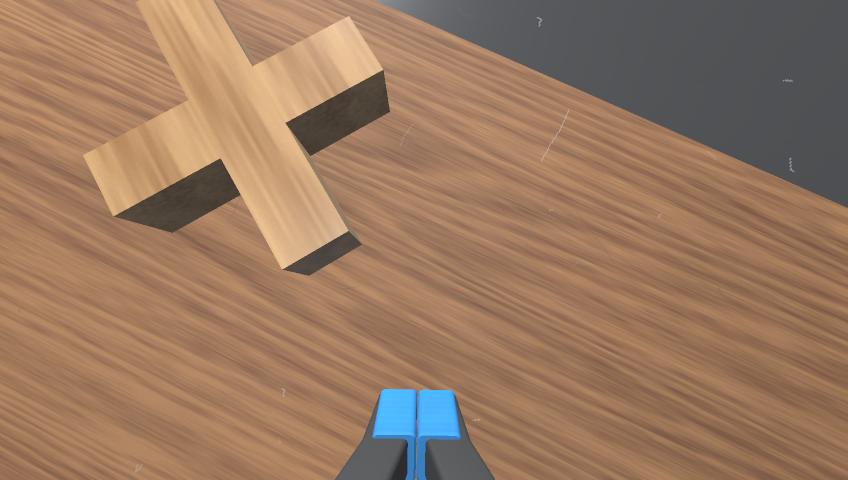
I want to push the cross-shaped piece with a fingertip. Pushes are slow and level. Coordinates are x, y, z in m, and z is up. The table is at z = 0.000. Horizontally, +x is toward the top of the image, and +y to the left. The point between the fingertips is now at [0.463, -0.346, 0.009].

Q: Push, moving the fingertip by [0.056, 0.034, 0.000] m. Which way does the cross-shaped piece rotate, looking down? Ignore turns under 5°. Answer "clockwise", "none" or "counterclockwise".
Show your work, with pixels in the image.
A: The push goes from [417, 409] to [311, 227].
In the image, it goes mostly up.
The center of mass is at [255, 130]. Projected to the push's height, it's at [260, 135].
The push's line passes through the center of mass.
Pushing up, through the center of mass, slides it with almost no turn.
Answer: none
